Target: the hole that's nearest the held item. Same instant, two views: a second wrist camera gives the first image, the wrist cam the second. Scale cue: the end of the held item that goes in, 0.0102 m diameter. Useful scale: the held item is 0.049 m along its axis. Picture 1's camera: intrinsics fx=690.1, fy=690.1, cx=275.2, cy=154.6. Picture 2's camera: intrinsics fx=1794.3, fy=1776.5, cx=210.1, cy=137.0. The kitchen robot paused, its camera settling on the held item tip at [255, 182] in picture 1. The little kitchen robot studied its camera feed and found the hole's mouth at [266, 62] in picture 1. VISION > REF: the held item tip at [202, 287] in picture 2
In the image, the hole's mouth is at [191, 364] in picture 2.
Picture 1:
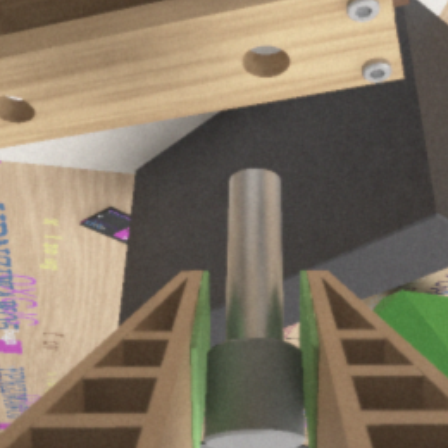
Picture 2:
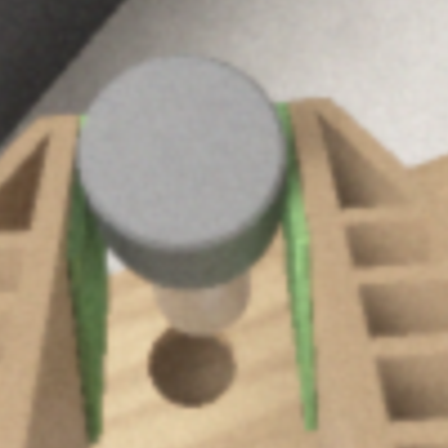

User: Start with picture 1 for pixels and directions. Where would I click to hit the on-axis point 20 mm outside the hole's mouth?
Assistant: [266, 137]

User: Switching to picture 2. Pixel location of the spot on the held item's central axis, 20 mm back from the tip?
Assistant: [195, 240]

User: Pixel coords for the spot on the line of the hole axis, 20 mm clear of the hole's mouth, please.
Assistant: [184, 330]

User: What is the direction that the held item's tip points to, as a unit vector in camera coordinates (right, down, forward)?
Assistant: [0.03, 0.31, 0.95]

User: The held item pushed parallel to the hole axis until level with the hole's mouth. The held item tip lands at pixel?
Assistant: [210, 341]

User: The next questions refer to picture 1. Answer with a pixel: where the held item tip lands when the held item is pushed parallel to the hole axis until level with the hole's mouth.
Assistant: [255, 69]

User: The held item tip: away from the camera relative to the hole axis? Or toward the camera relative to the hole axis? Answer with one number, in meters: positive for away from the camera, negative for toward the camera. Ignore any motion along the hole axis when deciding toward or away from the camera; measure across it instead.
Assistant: +0.003

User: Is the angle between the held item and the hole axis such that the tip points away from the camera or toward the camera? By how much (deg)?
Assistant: 0.0°

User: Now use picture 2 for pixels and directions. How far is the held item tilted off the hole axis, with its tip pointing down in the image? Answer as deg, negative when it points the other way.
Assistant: 0.0

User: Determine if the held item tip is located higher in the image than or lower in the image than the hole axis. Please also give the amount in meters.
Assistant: Higher, 0.003 m

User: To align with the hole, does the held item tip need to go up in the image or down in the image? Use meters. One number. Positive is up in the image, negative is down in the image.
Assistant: -0.003
